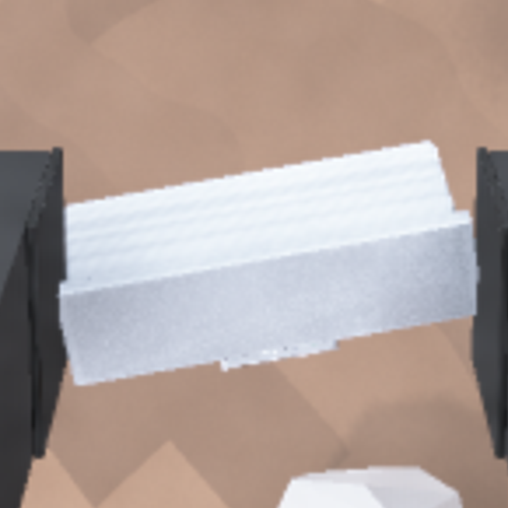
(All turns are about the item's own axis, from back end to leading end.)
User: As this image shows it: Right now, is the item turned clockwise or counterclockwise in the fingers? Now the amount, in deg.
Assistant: 8.5° counterclockwise

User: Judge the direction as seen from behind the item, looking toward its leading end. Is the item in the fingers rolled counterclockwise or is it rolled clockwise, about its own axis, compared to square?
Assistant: counterclockwise

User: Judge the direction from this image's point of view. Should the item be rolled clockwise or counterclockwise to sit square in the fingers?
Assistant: clockwise

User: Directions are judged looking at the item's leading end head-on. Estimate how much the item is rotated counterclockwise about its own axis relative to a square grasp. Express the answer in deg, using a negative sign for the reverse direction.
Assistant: -8.5
